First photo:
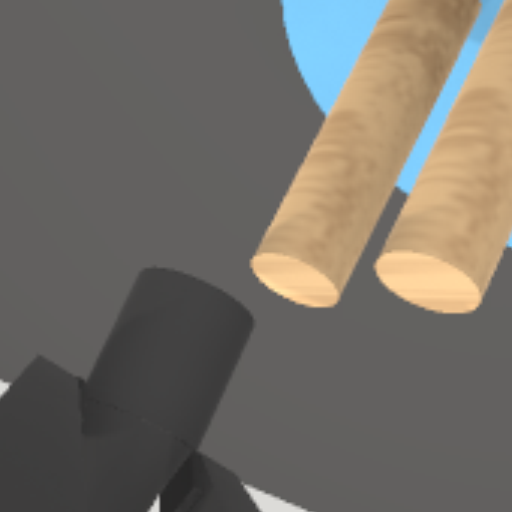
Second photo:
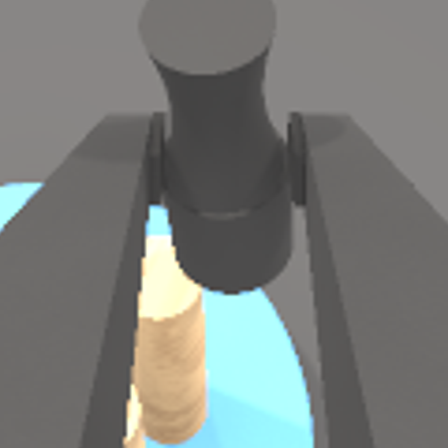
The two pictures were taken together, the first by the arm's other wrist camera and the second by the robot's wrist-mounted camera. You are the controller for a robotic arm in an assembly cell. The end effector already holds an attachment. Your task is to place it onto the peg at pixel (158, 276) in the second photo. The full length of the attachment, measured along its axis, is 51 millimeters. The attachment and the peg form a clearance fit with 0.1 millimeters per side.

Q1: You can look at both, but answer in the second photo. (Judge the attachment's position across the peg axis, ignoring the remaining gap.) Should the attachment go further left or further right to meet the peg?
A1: left
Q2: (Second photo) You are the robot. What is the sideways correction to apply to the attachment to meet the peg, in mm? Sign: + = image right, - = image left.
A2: -11.9 mm
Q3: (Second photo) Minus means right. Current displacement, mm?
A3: -11.9 mm
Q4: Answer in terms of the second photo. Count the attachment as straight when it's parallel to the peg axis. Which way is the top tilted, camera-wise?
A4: Away from the camera.
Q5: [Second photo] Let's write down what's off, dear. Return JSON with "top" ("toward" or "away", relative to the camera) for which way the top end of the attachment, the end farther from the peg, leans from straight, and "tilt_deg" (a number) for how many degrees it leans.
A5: {"top": "away", "tilt_deg": 3.5}
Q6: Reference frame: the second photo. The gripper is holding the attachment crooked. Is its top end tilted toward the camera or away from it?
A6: away
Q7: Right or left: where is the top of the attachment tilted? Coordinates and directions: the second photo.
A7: left
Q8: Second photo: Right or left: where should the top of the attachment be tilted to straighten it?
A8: right
